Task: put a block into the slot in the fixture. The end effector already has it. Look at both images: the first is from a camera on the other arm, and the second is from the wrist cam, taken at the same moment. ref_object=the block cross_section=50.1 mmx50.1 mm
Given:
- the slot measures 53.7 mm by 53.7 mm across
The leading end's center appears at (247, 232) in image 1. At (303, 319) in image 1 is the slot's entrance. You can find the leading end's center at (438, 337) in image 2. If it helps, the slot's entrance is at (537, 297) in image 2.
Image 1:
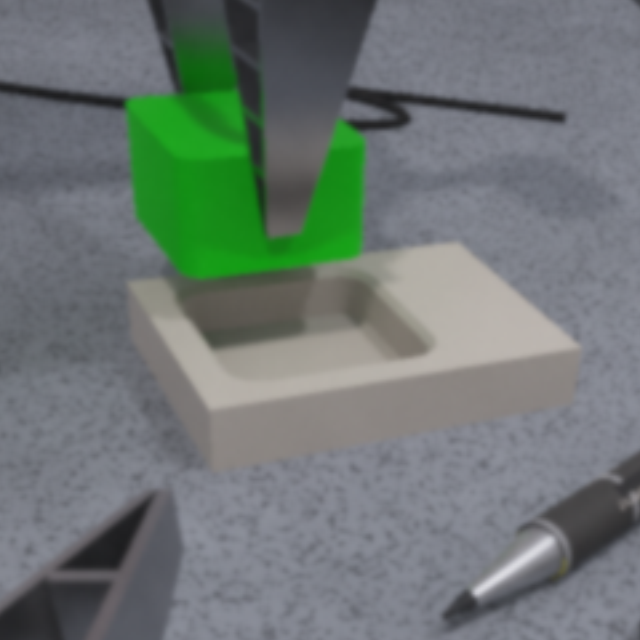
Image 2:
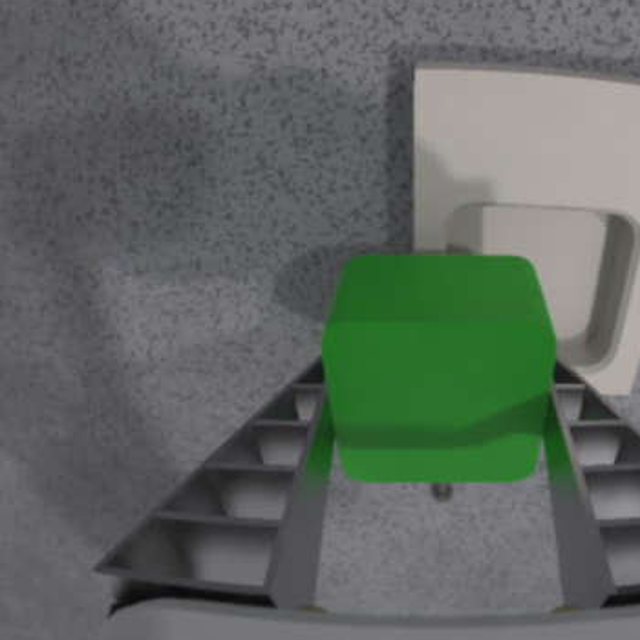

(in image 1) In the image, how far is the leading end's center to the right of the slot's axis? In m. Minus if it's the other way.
-0.0147
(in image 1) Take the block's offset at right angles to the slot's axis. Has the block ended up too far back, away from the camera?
Yes
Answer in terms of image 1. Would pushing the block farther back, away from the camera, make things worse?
Yes
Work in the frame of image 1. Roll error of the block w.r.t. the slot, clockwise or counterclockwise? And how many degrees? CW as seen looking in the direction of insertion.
counterclockwise, 1.1°
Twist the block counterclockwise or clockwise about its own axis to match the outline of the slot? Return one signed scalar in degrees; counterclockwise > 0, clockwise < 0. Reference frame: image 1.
-1.1
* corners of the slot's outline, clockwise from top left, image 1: (173, 290), (357, 267), (439, 349), (238, 381)
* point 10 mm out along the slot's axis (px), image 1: (303, 284)
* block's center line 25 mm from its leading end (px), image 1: (244, 141)
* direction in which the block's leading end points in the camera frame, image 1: [-0.09, 0.81, 0.58]
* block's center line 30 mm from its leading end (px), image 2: (438, 411)
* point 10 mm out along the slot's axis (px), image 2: (542, 315)
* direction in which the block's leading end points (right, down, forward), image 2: [0.00, -0.61, 0.79]
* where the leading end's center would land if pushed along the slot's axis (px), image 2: (438, 311)
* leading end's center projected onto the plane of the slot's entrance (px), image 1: (248, 278)
